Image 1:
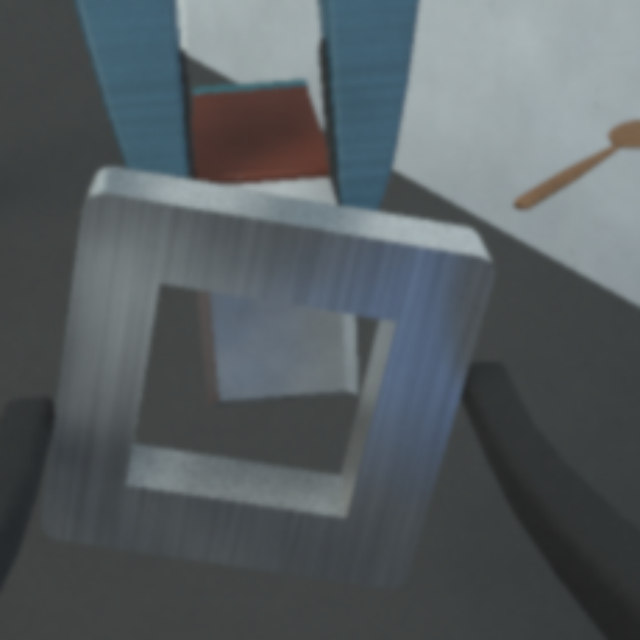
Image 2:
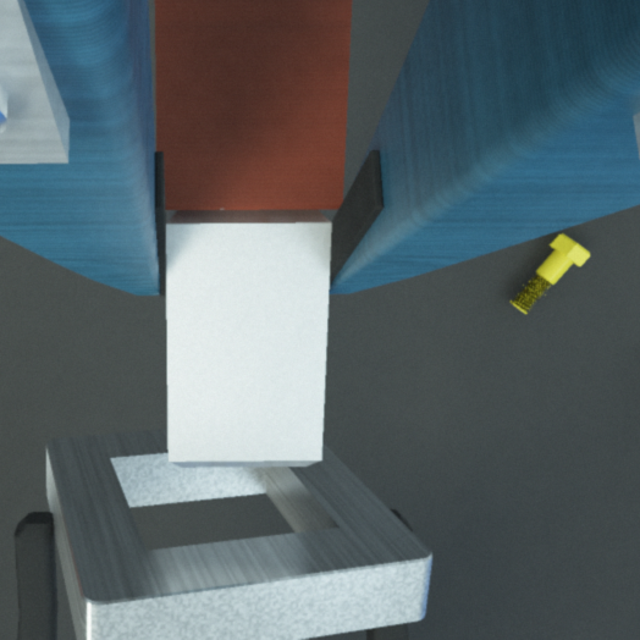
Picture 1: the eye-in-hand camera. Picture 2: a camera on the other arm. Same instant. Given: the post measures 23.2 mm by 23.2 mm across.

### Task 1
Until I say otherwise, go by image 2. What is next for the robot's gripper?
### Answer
Roll the gripped item 14 deg anticlockwise, as seen from its tail end. Move the gripped item 3.7 mm to the right. Then guide it straight on.
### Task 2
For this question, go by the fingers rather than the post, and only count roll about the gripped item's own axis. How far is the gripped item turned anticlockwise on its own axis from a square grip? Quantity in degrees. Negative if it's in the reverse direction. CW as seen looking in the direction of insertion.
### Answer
-14
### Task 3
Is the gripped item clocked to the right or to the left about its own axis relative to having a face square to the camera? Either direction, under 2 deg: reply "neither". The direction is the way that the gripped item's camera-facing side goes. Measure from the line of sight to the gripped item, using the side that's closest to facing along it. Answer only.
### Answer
right
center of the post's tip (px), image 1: x=279, y=338
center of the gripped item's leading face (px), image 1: x=256, y=368
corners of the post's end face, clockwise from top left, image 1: x=209, y=284, x=341, y=274, x=346, y=390, x=219, y=400
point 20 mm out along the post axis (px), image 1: x=287, y=406
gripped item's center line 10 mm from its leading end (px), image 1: x=257, y=404
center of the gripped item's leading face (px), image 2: x=216, y=490
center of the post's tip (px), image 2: x=238, y=441
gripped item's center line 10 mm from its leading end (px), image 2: x=213, y=542
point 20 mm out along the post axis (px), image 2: x=237, y=548
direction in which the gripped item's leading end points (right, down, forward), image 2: [0.03, -0.97, -0.26]
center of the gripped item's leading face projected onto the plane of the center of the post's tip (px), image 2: x=216, y=441
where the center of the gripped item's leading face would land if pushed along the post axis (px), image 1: x=254, y=340
